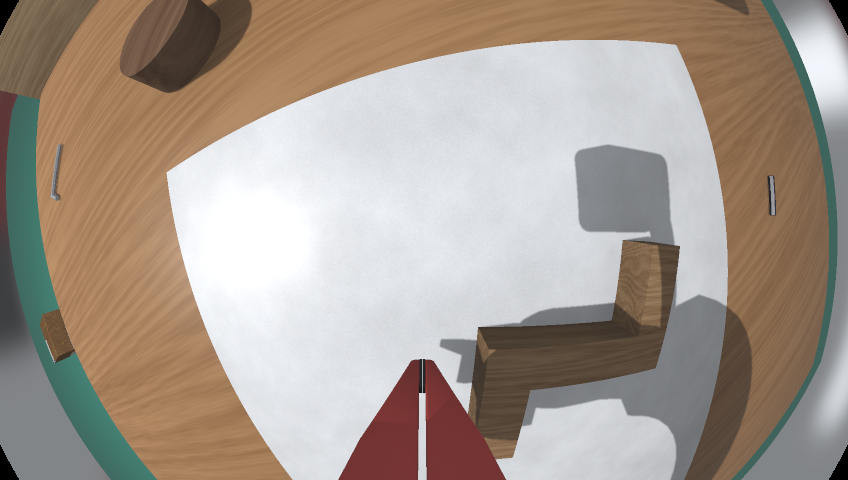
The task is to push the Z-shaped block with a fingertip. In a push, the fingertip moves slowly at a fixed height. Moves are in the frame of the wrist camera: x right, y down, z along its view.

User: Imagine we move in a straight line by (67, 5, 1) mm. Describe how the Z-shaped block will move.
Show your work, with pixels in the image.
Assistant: The push goes from (422, 362) to (569, 360).
In the image, it goes mostly right.
The center of mass is at (577, 352). Projected to the push's height, it's at (582, 357).
The push's line passes through the center of mass.
Pushing right, through the center of mass, slides it with almost no turn.
Answer: It slides along with almost no turn.

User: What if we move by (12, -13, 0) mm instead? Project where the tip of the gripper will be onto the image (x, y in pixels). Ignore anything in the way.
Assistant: (451, 333)

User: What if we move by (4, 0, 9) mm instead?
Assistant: (430, 354)
